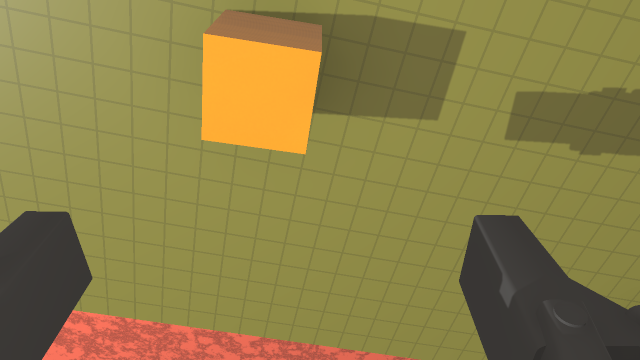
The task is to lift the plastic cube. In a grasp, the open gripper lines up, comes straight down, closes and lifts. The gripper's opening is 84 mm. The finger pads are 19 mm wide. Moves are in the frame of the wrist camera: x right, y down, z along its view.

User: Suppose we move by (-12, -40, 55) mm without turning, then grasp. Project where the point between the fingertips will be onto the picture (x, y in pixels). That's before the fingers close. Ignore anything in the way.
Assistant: (254, 108)

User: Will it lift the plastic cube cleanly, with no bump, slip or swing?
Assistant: Yes.

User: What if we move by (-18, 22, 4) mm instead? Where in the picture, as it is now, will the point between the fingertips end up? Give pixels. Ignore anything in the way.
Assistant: (198, 343)

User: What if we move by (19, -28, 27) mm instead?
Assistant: (353, 133)

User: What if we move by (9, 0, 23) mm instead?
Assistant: (317, 235)

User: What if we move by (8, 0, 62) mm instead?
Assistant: (314, 222)

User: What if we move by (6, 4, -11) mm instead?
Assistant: (299, 277)

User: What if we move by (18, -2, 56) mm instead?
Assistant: (342, 218)

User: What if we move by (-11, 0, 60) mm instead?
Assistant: (261, 222)

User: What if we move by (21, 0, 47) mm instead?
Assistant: (352, 226)
